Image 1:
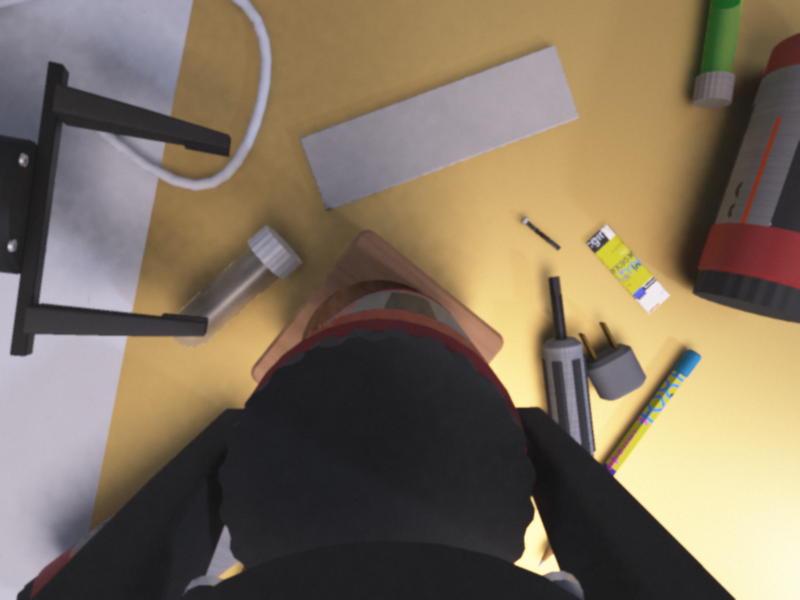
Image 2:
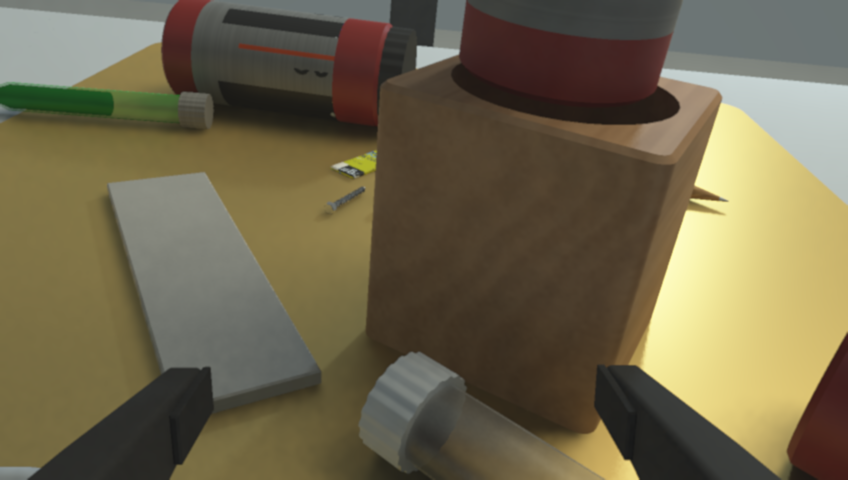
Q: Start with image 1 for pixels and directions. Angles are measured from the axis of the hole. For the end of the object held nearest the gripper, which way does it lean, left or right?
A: left
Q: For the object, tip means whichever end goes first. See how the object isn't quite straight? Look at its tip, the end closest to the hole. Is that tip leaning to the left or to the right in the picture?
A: Right
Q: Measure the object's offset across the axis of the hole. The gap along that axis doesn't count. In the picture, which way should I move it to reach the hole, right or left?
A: left
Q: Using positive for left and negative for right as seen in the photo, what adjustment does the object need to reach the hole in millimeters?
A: +7.0 mm
